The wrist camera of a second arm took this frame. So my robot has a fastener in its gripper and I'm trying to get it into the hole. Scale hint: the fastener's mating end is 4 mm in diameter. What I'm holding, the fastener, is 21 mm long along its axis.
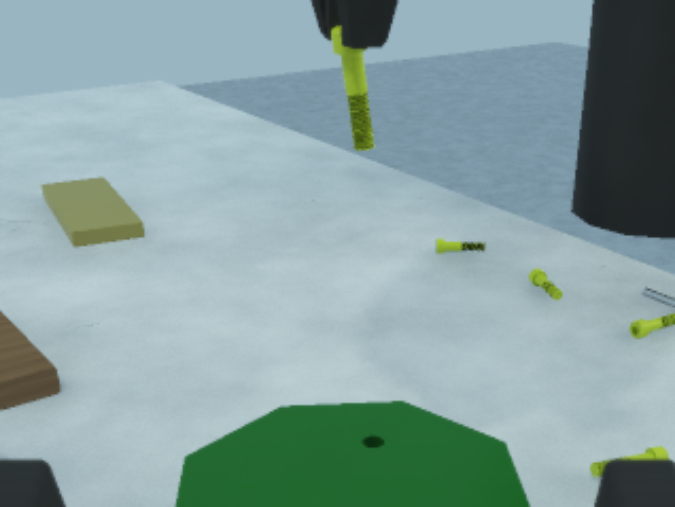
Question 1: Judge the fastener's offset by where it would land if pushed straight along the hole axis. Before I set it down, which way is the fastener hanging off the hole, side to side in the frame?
Left
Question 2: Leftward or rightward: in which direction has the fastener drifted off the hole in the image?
Leftward
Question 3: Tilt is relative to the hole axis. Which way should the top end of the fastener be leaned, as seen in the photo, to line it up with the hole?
Right
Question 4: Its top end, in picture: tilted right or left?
left
